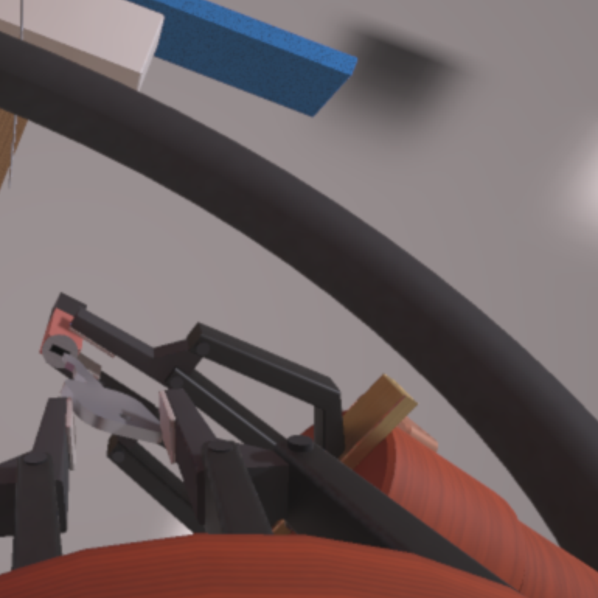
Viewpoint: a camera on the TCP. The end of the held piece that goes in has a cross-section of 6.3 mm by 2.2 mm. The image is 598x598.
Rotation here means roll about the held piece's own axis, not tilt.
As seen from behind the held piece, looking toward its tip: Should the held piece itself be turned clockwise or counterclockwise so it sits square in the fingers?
Counterclockwise
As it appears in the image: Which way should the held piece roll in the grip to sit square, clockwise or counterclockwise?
Counterclockwise
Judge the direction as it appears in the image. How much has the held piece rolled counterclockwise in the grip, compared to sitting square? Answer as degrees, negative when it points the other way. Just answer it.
-27.9
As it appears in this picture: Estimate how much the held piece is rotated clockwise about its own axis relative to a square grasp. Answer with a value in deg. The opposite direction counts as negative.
27.9
